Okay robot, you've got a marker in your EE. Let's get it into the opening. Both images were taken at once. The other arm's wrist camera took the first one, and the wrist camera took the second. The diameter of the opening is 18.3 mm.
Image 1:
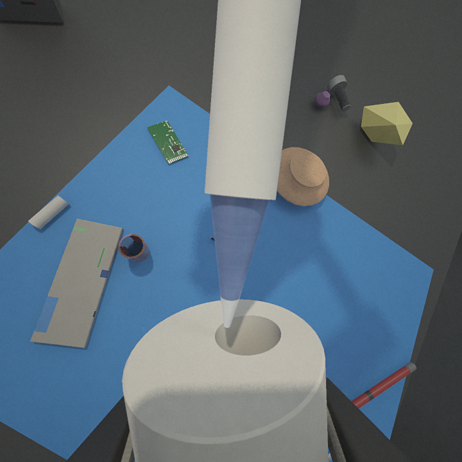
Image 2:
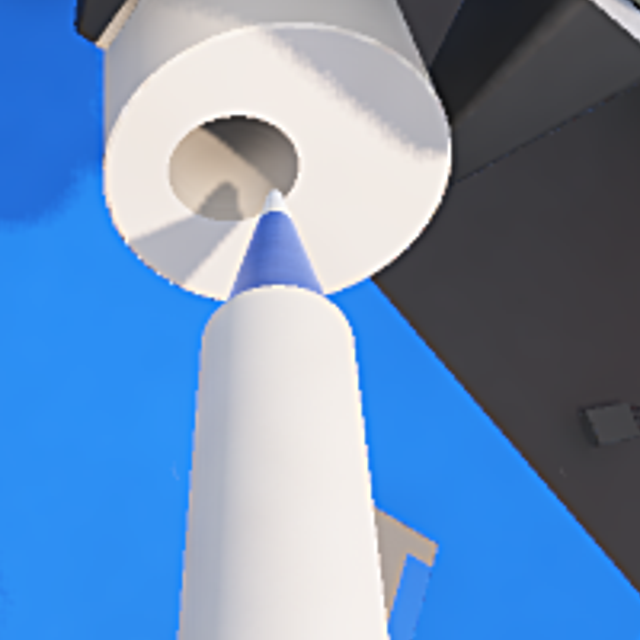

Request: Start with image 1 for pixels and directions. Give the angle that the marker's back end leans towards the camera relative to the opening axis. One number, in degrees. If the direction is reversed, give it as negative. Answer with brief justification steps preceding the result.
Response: If it were straight, the marker would be seen about 59° from end-on
It's seen about 57° from end-on
Its back end leans 59 - 57 = 2° towards the camera, so its leading end points away from the camera
=> +2
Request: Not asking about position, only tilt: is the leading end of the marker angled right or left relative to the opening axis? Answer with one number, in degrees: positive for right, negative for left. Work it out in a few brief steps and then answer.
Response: Leading end at (227,325)
50 mm back along its center line: (246,126)
If it were straight, that would be at (208,129)
The difference has a component of 38.3 px right
At about 4.32 px/mm, that's 38.3 / 4.32 = 8.9 mm
Its back end leans asin(8.9 / 50) = 10° that way, so its leading end points left
=> -10
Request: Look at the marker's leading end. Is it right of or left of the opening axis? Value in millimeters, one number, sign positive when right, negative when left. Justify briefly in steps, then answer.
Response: Leading end at (227,325), opening at (247,332)
Gap along the axis ≈ 3.6 mm
Pushed straight in, it lands at (228,338)
Its miss has a component of 19.7 px left
Scale that way ≈ 3.66 px/mm
Offset = 19.7 / 3.66 = 5.4 mm
=> -5.4
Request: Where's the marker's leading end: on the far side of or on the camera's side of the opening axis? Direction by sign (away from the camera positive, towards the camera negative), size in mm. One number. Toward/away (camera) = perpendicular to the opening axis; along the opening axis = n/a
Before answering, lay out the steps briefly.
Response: Image 1: leading end at (227,325), opening at (247,332)
Image 2: leading end at (274,195), opening at (234,170)
Let g be the gap along the axis, d the offset away from image 1's camera, and s the offset to the right in image 1
s ≈ -5.4 mm
In image 1 it looks 1.9 mm out along the axis: 0.84 g + 0.54 d + 0.03 s = 1.9
In image 2 it looks 5.0 mm across the axis (right is positive): -0.71 d - 0.71 s = 5.0
Solving: g = 3.5 mm, d = -1.6 mm
=> -1.6
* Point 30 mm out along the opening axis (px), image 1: (238,225)
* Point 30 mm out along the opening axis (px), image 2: (257,321)
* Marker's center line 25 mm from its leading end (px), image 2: (276,299)
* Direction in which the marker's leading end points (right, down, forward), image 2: [-0.04, -0.49, 0.87]
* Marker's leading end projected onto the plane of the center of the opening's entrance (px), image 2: (271,179)
